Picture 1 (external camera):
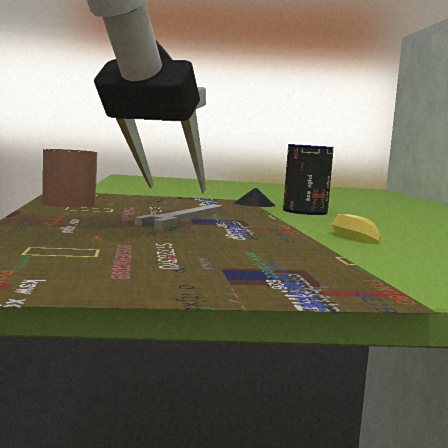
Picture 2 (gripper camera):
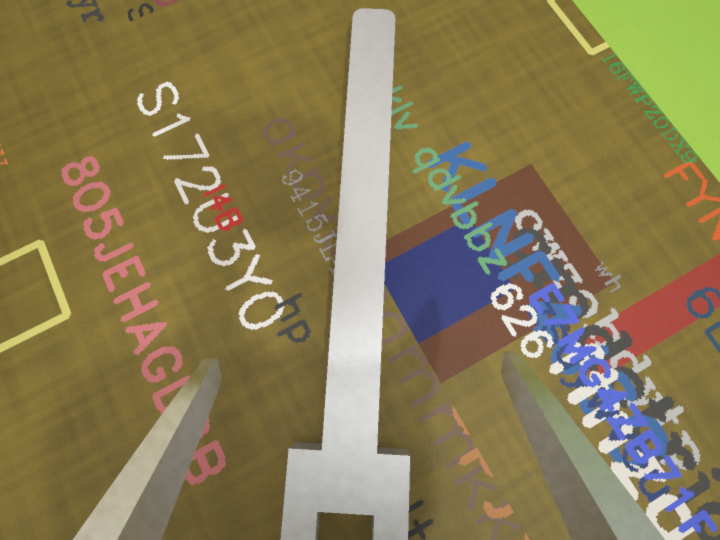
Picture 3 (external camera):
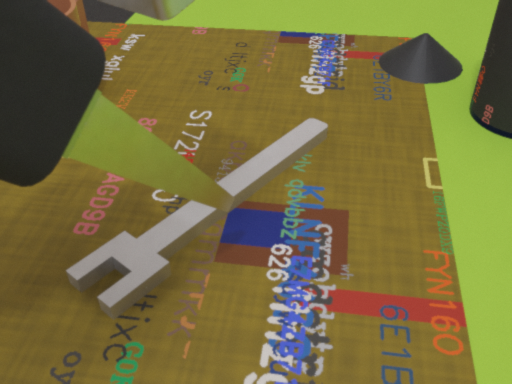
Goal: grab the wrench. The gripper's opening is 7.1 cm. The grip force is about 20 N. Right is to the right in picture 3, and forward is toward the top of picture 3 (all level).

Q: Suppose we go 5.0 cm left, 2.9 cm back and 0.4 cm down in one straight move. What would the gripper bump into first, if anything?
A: Nothing
